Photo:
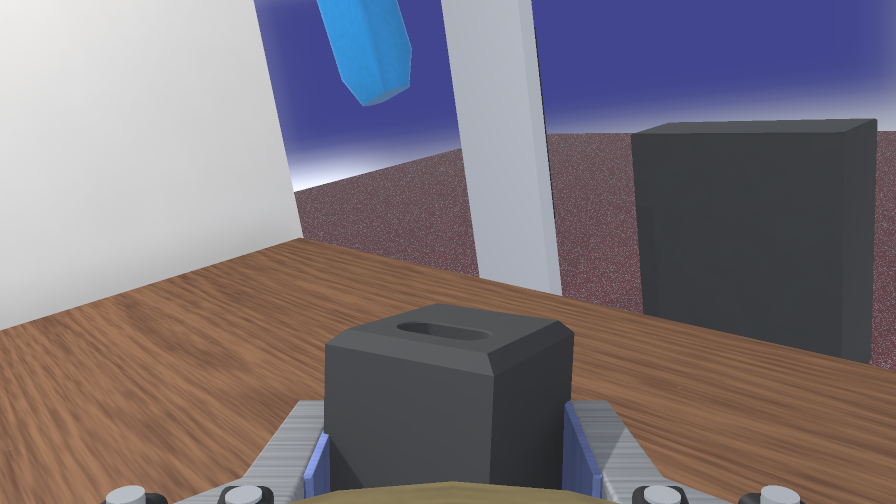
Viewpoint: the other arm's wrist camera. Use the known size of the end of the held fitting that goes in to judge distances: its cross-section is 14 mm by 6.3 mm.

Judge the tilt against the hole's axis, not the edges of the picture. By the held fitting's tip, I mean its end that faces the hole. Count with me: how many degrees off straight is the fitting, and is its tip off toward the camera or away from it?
2.7 degrees, toward the camera.

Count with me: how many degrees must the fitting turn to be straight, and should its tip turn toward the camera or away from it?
2.7 degrees, away from the camera.

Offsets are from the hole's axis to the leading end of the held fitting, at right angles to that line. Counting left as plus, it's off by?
10.2 mm

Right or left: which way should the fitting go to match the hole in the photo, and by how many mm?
Right, 10.2 mm

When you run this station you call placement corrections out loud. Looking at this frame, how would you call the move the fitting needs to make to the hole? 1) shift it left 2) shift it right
2

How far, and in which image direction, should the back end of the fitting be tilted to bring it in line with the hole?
19.1° to the right

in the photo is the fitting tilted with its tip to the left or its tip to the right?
right

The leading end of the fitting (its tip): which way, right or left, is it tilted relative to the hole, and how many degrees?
Right, 19.1°

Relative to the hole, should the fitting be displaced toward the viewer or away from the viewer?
Away from the viewer
